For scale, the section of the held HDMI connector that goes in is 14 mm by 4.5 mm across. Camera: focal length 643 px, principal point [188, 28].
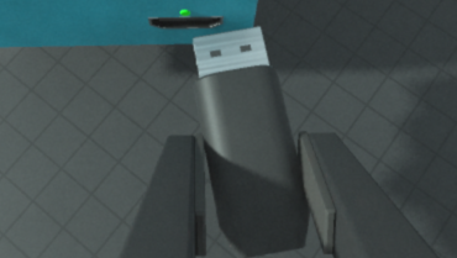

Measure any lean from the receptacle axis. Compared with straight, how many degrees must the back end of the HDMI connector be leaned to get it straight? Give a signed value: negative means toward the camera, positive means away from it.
-2°

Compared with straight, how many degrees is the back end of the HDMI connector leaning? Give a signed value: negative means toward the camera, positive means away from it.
+2°

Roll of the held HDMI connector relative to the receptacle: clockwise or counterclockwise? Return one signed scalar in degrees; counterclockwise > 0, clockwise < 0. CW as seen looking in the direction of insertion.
0

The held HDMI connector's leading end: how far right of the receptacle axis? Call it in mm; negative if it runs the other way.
8.3

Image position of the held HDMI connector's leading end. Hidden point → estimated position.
[226, 35]

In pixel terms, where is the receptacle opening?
[186, 22]

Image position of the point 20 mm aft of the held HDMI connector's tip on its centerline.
[245, 129]

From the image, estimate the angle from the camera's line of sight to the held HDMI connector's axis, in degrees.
70

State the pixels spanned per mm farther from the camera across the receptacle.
2.0

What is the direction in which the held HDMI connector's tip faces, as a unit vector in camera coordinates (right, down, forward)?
[-0.17, -0.91, 0.37]

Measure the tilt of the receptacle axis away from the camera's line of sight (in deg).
66

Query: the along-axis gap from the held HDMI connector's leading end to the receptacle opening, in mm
2.9

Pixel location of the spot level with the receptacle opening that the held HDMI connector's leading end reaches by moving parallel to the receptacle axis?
[225, 22]

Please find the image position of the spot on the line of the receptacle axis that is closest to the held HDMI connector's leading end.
[186, 35]

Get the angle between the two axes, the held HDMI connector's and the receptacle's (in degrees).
9
